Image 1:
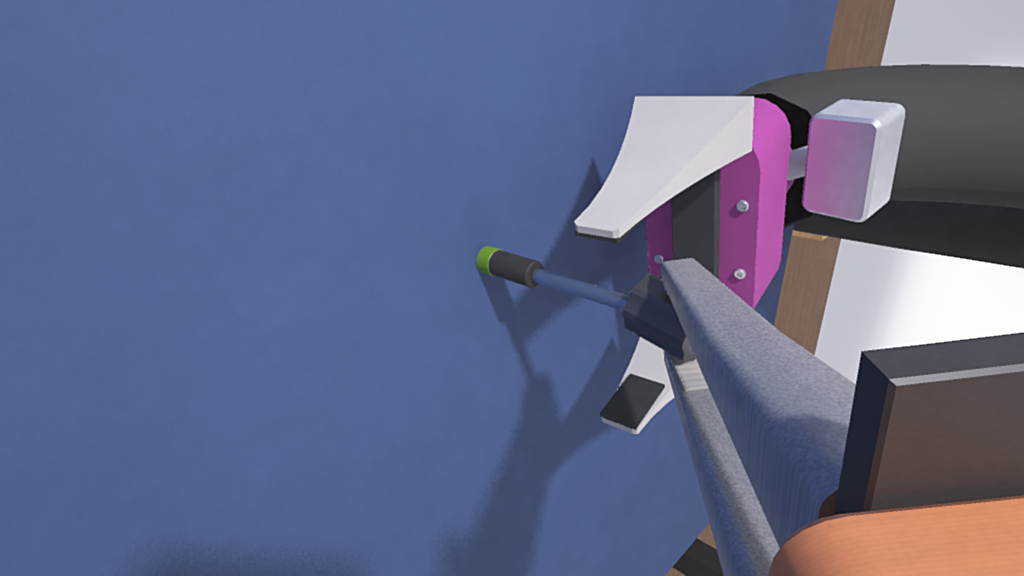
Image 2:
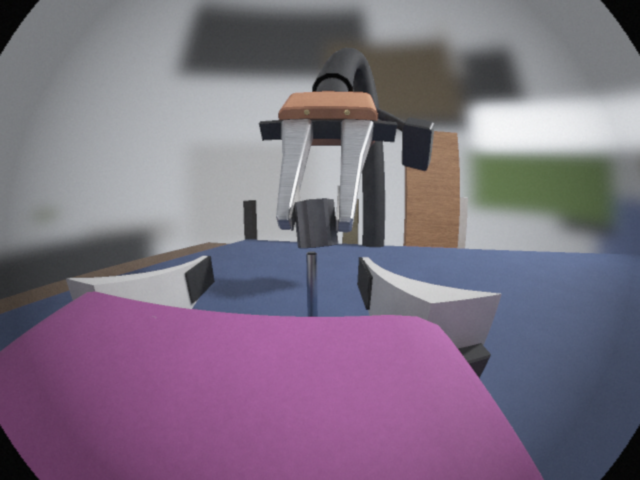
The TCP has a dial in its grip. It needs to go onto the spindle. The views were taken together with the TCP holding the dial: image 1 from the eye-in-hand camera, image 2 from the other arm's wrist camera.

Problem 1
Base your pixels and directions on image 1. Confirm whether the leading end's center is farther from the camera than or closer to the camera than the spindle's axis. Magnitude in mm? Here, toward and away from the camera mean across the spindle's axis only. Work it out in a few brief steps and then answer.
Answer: Image 1: leading end at (642, 301), spindle at (636, 306)
Image 2: leading end at (318, 246), spindle at (311, 252)
Let g be the gap along the axis, d the offset away from image 1's camera, and s the offset downward in image 1
s ≈ -2.1 mm
In image 1 it looks 1.4 mm out along the axis: 0.89 g + 0.46 d = 1.4
In image 2 it looks 3.4 mm across the axis (right is positive): -0.68 d - 0.74 s = 3.4
Solving: g = 3.0 mm, d = -2.7 mm
Answer: Closer, 2.7 mm
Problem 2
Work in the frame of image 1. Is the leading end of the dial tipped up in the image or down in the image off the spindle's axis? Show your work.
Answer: Leading end at (642, 301)
10 mm back along its center line: (667, 314)
If it were straight, that would be at (669, 309)
The difference has a component of 4.8 px down in the image
At about 3.09 px/mm, that's 4.8 / 3.09 = 1.6 mm
Its tail end leans asin(1.6 / 10) = 9° that way, so its leading end points up in the image
Answer: Up
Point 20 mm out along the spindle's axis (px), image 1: (690, 323)
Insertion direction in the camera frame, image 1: [-0.73, -0.25, 0.64]
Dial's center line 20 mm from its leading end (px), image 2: (314, 208)
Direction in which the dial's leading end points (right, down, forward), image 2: [0.10, 0.99, 0.03]
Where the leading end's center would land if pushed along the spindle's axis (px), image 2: (318, 251)
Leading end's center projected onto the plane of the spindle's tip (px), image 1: (634, 299)
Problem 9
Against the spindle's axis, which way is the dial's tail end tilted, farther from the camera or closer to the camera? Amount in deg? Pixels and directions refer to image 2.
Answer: Farther, 7 degrees
